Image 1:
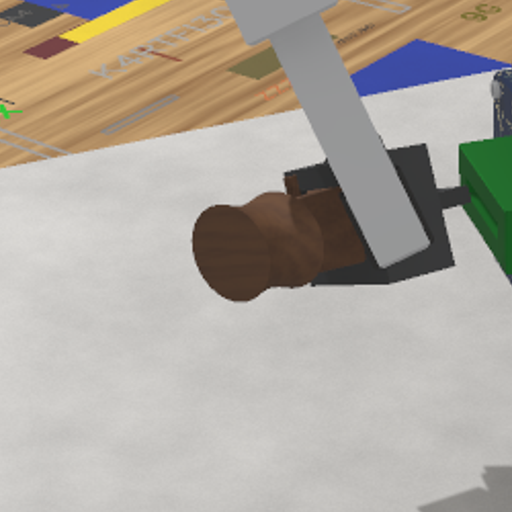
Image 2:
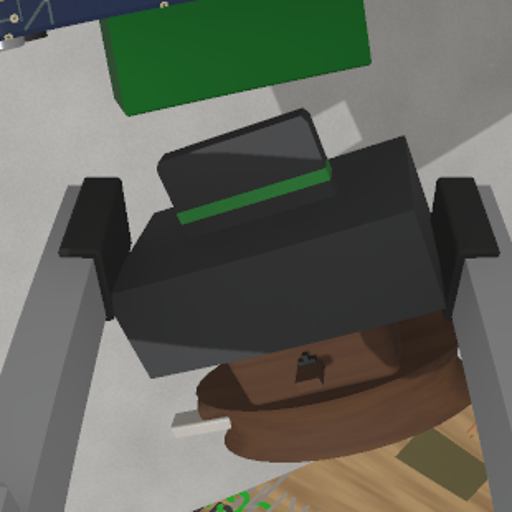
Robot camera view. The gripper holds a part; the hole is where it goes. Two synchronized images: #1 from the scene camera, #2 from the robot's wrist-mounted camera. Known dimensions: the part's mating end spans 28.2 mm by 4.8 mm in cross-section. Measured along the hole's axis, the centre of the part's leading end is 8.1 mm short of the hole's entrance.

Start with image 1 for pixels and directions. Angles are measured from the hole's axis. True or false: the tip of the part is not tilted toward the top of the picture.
False
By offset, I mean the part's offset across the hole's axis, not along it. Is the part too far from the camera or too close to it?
Too far from the camera, by 2.1 mm.
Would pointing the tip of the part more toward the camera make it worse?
No
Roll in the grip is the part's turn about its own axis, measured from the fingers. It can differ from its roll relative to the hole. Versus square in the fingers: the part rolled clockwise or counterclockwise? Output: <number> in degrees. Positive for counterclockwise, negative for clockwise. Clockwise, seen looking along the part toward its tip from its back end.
7.3
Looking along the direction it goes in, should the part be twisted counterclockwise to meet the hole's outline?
No.
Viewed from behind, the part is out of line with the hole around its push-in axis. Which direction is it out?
Counterclockwise
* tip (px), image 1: [447, 195]
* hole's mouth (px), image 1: [481, 207]
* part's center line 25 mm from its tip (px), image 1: [365, 217]
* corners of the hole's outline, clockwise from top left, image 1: [465, 176], [497, 223], [497, 240], [466, 193]
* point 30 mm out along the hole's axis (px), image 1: [373, 224]
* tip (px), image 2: [229, 135]
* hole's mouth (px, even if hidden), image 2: [239, 82]
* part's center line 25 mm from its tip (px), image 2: [281, 256]
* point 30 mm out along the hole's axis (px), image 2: [266, 240]
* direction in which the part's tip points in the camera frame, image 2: [-0.36, -0.88, -0.31]
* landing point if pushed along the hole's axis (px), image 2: [221, 89]
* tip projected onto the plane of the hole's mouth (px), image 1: [476, 191]
